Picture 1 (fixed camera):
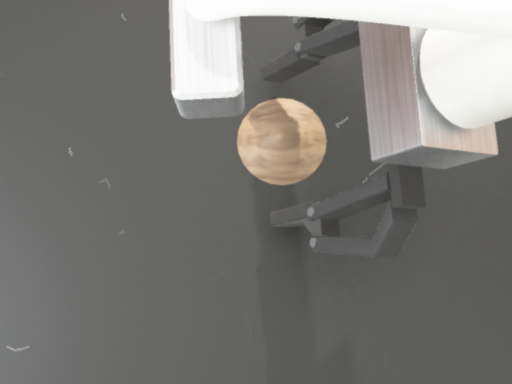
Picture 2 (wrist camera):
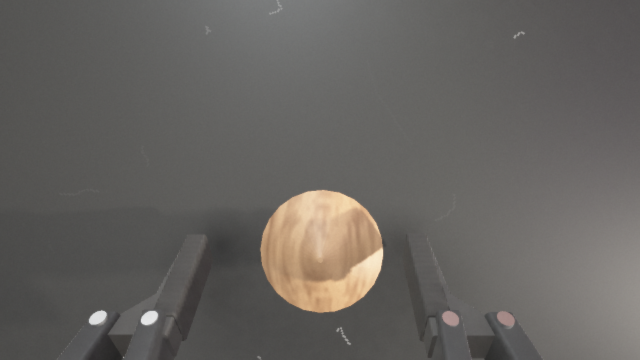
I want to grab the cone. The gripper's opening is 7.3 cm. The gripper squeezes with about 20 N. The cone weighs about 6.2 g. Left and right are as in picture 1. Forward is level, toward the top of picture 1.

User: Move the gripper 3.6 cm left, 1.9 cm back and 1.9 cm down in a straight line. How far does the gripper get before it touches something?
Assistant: About 1.8 cm
